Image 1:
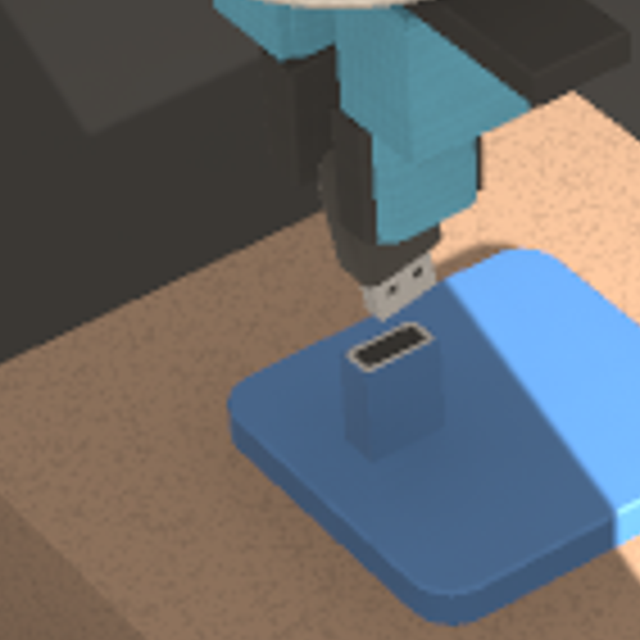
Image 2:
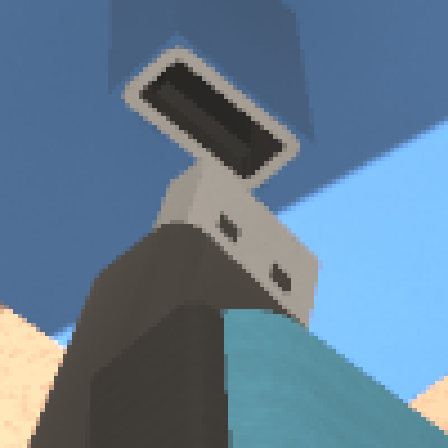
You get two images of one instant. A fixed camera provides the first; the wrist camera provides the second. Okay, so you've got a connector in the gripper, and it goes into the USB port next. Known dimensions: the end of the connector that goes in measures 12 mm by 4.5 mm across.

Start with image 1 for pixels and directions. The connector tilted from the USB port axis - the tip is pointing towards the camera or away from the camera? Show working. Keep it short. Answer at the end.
If it were straight, the connector would be seen about 51° from end-on
It's seen about 40° from end-on
Its tail end leans 51 - 40 = 11° towards the camera, so its tip points away from the camera
Final answer: Away
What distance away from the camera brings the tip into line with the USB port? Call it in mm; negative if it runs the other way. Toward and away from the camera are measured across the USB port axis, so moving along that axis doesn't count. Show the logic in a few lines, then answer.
Image 1: tip at [402, 295], USB port at [389, 346]
Image 2: tip at [245, 221], USB port at [212, 120]
Let g be the gap along the axis, d the offset away from image 1's camera, and s the offset to the right in image 1
s ≈ 2.6 mm
In image 1 it looks 8.3 mm out along the axis: 0.77 g + 0.64 d = 8.3
In image 2 it looks 2.0 mm across the axis (right is positive): 0.99 d + 0.17 s = 2.0
Solving: g = 9.5 mm, d = 1.6 mm
Final answer: -1.6
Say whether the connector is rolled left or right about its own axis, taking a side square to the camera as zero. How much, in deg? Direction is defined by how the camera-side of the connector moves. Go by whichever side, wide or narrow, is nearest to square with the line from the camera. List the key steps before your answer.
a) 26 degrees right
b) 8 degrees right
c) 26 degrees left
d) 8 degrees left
Across its tip, its midline runs from [373, 315] to [430, 276]
Square to the camera, that would run from [367, 304] to [436, 286]
So it's rolled about 26° right
Final answer: a
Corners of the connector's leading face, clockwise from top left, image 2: [168, 183], [209, 150], [323, 260], [280, 291]
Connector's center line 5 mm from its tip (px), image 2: [234, 263]
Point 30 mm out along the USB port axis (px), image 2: [229, 416]
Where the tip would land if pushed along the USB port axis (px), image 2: [238, 143]
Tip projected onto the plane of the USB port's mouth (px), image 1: [404, 339]
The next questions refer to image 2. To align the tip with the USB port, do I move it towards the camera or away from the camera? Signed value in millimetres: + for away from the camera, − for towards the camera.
-2.4
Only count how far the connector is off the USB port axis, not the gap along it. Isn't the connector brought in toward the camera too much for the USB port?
No
